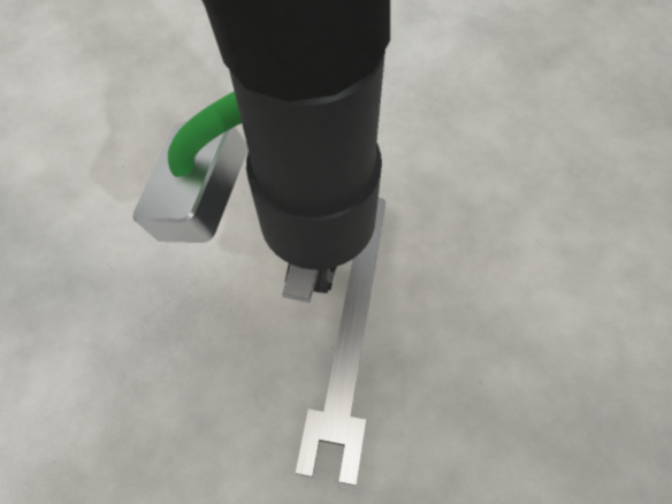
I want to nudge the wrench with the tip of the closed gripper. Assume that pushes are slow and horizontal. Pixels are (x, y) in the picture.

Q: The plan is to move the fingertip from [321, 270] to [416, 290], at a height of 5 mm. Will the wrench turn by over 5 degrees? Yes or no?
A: Yes

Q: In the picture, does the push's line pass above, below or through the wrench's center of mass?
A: Above it

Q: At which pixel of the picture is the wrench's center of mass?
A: [350, 337]

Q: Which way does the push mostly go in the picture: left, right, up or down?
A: right
